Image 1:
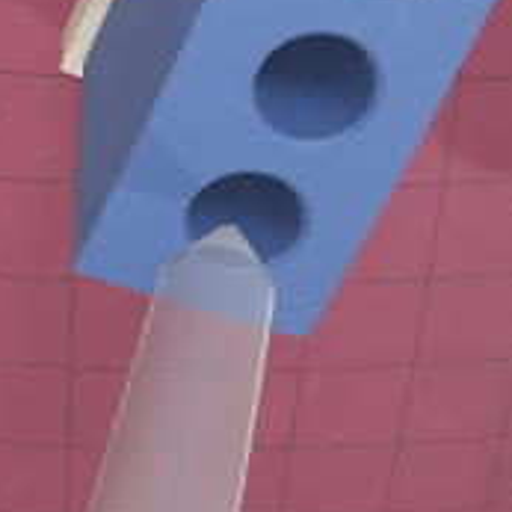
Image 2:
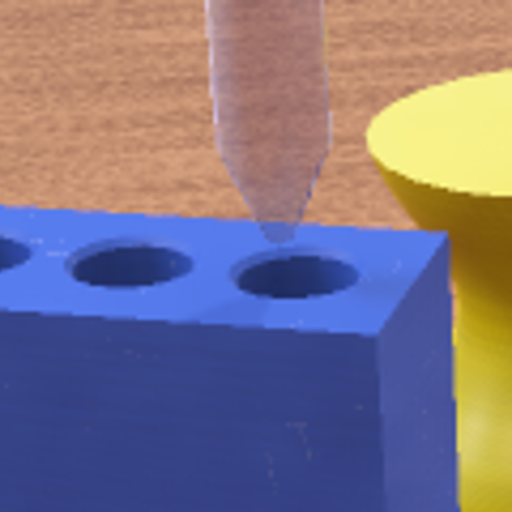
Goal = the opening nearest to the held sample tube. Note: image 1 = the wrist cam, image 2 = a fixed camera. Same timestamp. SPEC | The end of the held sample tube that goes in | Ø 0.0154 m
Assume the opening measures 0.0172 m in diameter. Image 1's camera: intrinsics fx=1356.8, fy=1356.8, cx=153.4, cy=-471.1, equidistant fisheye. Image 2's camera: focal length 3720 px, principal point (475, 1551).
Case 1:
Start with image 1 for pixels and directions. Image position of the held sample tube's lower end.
(227, 235)
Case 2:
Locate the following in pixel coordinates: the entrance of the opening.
(244, 224)
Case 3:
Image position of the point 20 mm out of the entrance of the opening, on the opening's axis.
(257, 306)
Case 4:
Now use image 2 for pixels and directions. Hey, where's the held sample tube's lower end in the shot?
(279, 236)
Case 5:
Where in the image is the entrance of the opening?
(297, 271)
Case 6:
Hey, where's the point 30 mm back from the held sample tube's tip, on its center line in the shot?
(266, 27)
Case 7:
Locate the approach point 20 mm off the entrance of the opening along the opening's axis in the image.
(287, 125)
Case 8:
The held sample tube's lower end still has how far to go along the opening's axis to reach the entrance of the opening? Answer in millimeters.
6.2 mm
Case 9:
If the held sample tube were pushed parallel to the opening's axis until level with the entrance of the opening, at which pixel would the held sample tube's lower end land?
(282, 281)
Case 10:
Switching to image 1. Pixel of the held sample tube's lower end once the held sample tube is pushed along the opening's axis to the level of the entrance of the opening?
(224, 212)
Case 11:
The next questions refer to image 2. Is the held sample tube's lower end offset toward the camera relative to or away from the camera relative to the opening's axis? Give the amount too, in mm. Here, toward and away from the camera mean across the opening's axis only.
toward, 3.1 mm
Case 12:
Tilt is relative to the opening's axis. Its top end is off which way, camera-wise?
Toward the camera.
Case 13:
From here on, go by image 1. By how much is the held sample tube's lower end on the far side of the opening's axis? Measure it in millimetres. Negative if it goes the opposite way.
-2.8
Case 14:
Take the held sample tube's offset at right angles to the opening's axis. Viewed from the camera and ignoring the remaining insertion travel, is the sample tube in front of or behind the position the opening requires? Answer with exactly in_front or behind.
in_front
